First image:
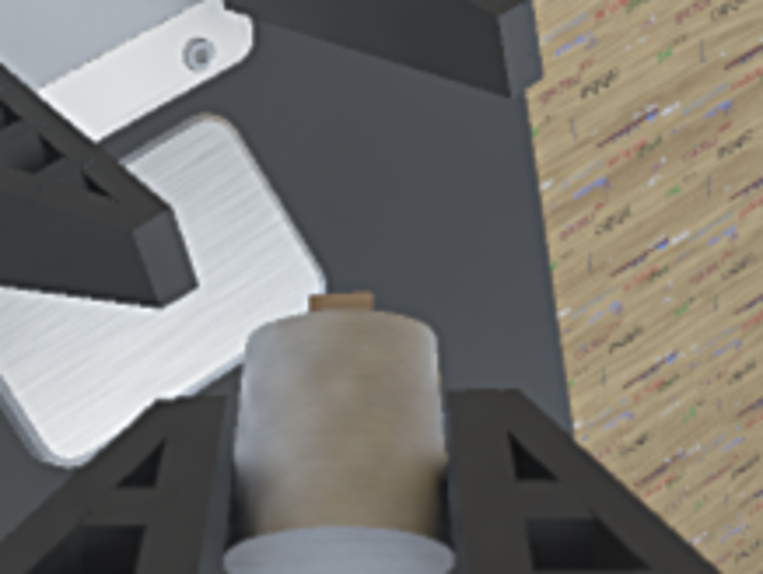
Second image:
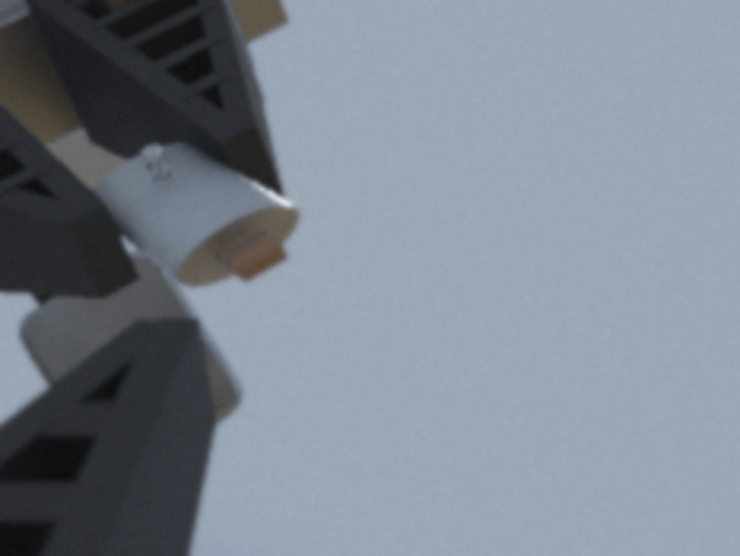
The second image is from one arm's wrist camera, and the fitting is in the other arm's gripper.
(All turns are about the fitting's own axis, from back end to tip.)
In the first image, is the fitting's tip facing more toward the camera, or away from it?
away
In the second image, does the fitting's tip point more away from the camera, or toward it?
toward
